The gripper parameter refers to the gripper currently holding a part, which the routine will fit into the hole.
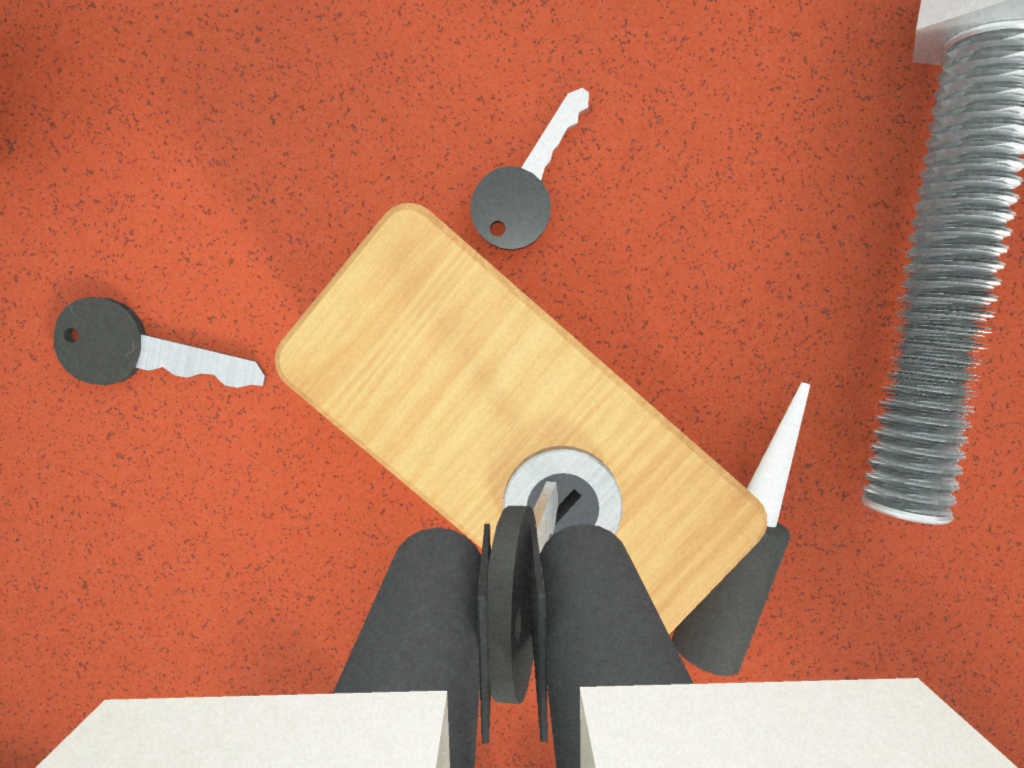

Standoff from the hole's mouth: 3.0 mm
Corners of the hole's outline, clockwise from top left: [573, 488], [582, 495], [551, 528], [543, 521]
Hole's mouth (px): [562, 508]
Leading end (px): [553, 500]
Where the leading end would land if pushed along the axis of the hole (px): [552, 495]
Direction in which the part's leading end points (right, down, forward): [0.17, -0.10, 0.98]
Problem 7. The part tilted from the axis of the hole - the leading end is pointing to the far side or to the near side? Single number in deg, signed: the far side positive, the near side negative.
3
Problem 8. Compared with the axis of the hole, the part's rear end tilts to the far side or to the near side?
Near side
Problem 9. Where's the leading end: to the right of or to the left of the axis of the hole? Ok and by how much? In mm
Left, 1.6 mm
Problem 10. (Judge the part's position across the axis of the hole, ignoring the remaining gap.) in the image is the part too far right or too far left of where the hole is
too far left
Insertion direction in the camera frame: [0.02, -0.12, 0.99]
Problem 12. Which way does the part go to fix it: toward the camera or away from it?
Away from the camera, 3.1 mm.
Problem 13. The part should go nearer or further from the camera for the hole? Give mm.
Further, 3.1 mm.
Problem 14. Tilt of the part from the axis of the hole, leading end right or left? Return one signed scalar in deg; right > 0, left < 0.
8
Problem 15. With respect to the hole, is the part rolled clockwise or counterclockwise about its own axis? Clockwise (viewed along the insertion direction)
Counterclockwise
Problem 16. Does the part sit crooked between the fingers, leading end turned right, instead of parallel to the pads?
Yes
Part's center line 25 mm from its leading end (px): [536, 544]
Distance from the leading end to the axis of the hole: 3.5 mm
